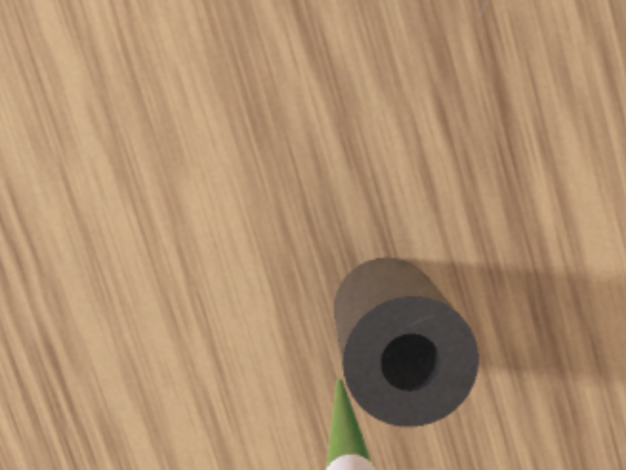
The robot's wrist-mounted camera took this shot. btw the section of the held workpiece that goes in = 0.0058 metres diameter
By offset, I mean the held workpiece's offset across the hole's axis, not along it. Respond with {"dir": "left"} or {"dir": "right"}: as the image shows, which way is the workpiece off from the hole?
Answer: {"dir": "left"}
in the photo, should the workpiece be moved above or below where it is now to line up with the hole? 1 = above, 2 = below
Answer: 1
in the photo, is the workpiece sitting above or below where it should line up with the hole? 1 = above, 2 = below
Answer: 2
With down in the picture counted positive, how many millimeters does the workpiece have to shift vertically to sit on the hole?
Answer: -1.6 mm
